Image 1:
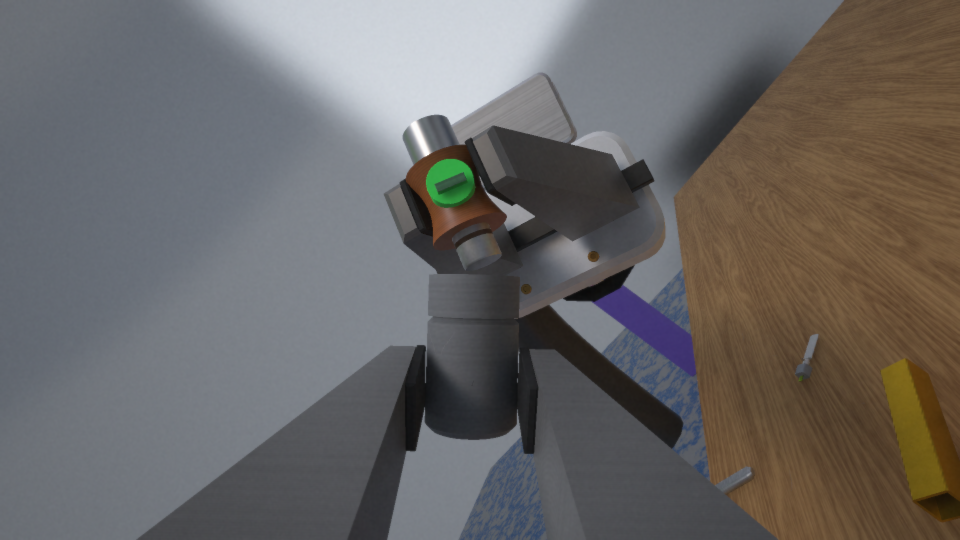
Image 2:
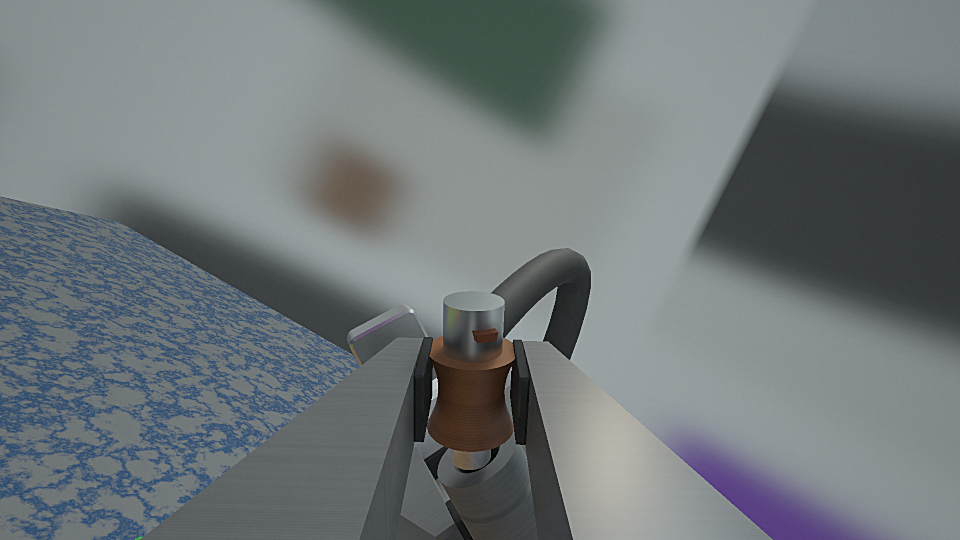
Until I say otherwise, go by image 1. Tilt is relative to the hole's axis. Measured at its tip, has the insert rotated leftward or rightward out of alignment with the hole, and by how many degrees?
Rightward, 24°

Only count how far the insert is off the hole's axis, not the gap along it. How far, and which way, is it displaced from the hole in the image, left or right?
2 mm right

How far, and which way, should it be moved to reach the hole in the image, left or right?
2 mm left

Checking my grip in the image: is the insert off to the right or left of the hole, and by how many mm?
Right, 2 mm

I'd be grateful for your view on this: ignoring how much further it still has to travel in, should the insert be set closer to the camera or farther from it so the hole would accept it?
closer

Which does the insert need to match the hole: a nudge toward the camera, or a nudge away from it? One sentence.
It needs a nudge toward the camera.

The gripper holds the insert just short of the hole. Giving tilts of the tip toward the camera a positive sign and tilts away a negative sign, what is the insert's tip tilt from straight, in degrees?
+10°

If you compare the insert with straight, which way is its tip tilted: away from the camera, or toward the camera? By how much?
Toward the camera, 10 degrees

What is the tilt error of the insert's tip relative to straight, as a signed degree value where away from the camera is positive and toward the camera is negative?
-10°
